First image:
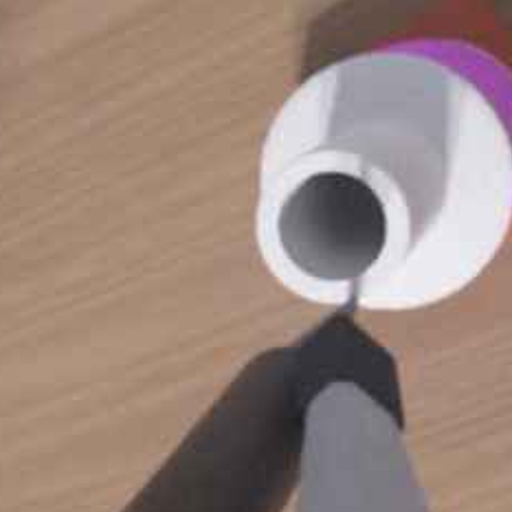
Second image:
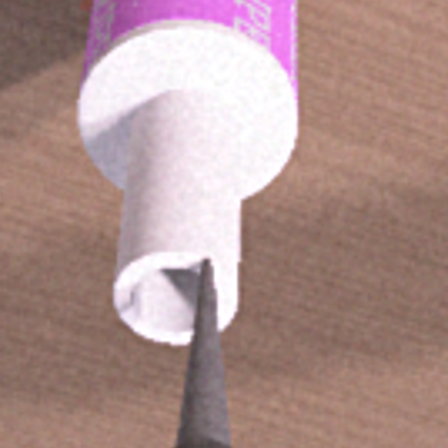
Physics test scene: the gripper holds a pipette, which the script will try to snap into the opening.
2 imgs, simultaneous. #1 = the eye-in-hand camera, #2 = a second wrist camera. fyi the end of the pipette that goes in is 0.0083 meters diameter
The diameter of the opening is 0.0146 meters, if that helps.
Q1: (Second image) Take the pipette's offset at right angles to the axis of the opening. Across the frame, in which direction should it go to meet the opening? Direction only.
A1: left
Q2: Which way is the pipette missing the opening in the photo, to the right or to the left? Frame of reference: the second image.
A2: It's missing it to the right.
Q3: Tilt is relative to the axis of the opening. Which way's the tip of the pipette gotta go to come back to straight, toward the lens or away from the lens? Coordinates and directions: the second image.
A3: Toward
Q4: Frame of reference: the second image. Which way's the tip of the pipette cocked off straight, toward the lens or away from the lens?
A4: Away
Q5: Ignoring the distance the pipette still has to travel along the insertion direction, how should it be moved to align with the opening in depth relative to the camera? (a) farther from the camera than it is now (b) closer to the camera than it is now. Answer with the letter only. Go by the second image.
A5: a
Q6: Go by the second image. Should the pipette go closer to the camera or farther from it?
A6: Farther
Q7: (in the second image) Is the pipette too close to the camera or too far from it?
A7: Too close
